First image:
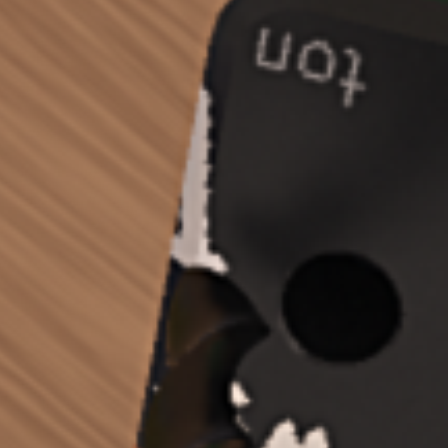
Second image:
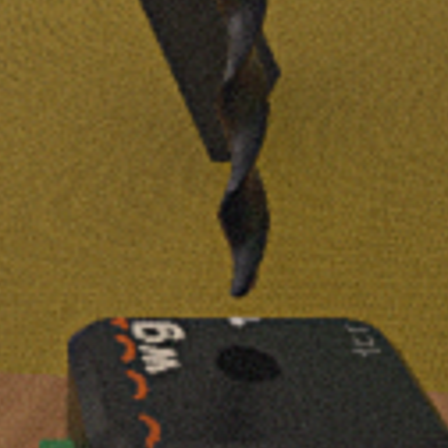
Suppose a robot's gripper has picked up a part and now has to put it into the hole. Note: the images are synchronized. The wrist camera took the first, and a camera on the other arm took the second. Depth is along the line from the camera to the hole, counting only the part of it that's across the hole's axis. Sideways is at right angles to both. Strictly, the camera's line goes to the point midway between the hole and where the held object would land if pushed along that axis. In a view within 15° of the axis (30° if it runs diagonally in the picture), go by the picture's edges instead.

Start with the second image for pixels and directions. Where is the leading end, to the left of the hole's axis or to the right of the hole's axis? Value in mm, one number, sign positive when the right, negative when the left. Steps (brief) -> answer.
Leading end at [244, 283], hole at [247, 362]
Gap along the axis ≈ 7.0 mm
Pushed straight in, it lands at [242, 331]
Its miss has a component of 6.8 px to the left
Scale that way ≈ 7.95 px/mm
Offset = 6.8 / 7.95 = 0.9 mm
Answer: -0.9
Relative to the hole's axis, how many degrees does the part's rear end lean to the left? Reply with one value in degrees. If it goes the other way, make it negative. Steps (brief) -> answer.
Leading end at [244, 283]
30 mm back along its center line: [242, 87]
If it were straight, that would be at [253, 71]
The difference has a component of 10.0 px to the left
At about 8.08 px/mm, that's 10.0 / 8.08 = 1.2 mm
Its rear end leans asin(1.2 / 30) = 2° that way, so its leading end points to the right
Answer: 2
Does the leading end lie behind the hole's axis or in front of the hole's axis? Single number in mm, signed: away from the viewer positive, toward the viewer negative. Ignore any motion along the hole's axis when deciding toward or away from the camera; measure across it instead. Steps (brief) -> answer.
The second image: leading end at [244, 283], hole at [247, 362]
The first image: leading end at [223, 301], hole at [339, 309]
Let g be the gap along the axis, d the offset away from the second image's camera, and s the offset to the right in the second image
s ≈ -0.9 mm
In the second image it looks 9.5 mm out along the axis: 0.84 g + 0.54 d = 9.5
In the first image it looks -6.9 mm across the axis (right is positive): -1.0 d + 0.01 s = -6.9
Solving: g = 6.9 mm, d = 6.9 mm
Answer: 6.9
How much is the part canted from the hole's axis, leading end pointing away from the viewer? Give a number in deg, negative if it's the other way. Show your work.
If it were straight, the part would be seen about 60° from end-on
It's seen about 51° from end-on
Its rear end leans 60 - 51 = 9° toward the viewer, so its leading end points away from the viewer
Answer: 9
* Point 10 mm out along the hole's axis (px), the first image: [314, 355]
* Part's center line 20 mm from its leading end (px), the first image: [200, 435]
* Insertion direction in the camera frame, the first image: [0.04, -0.37, 0.93]
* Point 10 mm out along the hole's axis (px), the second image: [250, 290]
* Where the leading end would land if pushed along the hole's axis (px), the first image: [243, 271]
